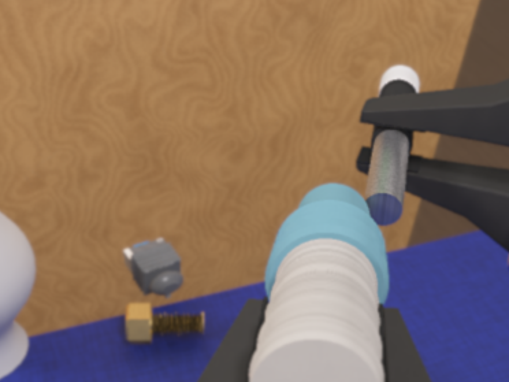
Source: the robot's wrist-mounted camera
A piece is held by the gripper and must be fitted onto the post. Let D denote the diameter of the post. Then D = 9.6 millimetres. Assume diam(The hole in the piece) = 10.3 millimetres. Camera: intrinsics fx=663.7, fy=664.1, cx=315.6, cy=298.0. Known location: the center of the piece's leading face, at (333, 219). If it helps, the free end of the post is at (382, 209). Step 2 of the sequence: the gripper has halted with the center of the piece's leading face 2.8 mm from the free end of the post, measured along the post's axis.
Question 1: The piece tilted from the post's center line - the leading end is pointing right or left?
Left

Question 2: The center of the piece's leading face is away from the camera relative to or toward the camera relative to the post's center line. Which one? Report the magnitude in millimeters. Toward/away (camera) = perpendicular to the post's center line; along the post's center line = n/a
3.3 mm away

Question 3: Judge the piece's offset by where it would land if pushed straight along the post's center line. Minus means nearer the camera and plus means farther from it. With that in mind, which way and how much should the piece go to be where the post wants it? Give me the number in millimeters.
-3.3 mm

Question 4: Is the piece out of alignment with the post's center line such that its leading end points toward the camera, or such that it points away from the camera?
Away
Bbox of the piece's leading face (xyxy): [297, 183, 370, 253]
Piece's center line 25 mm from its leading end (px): (329, 256)
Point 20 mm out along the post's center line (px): (375, 262)
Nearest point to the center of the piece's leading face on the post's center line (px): (381, 216)
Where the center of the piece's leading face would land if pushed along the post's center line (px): (334, 212)
